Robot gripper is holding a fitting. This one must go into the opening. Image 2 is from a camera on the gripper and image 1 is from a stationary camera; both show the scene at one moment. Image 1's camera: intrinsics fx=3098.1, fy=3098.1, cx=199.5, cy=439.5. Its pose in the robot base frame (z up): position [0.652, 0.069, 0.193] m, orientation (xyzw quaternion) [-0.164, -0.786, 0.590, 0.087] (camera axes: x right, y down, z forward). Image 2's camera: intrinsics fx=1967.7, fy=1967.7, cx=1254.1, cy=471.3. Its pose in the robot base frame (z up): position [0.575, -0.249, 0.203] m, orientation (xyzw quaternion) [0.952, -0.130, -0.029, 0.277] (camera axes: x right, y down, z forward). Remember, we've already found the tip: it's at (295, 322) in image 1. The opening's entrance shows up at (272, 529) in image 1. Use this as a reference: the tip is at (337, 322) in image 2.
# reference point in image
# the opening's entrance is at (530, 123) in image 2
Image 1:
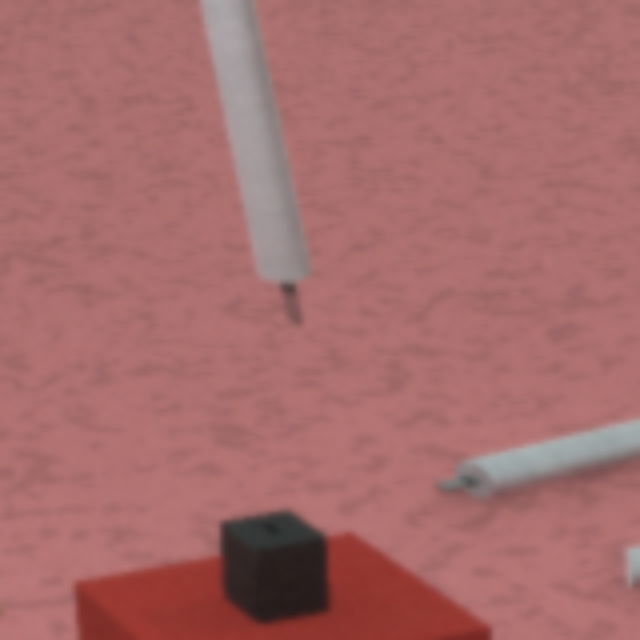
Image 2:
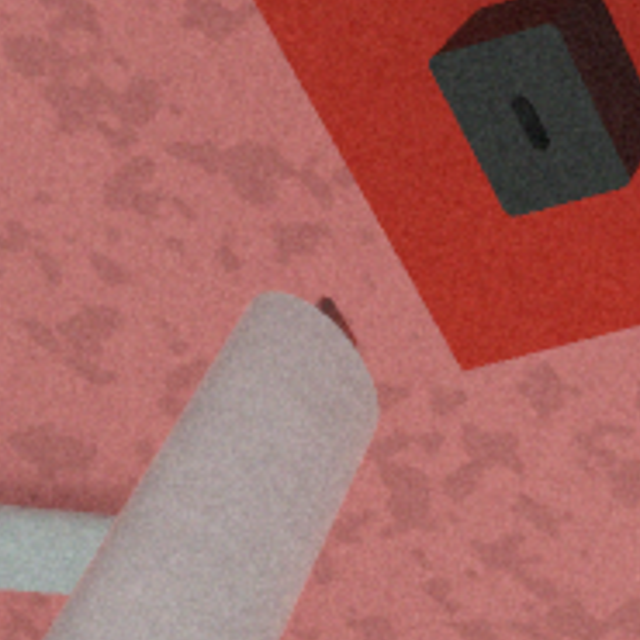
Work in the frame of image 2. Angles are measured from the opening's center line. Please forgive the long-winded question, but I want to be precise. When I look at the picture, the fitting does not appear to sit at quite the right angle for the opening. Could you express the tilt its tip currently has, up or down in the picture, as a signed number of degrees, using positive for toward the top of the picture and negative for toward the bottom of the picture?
-2.7°
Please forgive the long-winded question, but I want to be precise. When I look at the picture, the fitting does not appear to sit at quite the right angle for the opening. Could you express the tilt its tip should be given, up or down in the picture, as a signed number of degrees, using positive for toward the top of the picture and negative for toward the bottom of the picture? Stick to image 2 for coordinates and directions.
+2.7°
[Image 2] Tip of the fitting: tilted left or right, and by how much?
Left by 9.2°
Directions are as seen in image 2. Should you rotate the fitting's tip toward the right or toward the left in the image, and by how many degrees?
Toward the right, 9.2°
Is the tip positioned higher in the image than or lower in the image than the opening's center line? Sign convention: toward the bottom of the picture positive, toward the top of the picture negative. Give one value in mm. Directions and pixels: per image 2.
2.3
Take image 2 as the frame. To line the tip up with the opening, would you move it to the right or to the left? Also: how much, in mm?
4.6 mm right
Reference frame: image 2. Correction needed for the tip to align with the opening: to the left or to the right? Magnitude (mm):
4.6 mm right
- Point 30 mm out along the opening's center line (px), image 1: (260, 307)
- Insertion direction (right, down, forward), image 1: [0.06, 0.96, 0.29]
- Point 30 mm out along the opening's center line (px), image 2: (386, 311)
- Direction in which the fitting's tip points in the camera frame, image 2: [-0.18, -0.49, 0.86]
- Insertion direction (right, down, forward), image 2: [-0.02, -0.53, 0.84]
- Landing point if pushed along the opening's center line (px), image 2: (474, 152)
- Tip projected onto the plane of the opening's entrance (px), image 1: (305, 520)
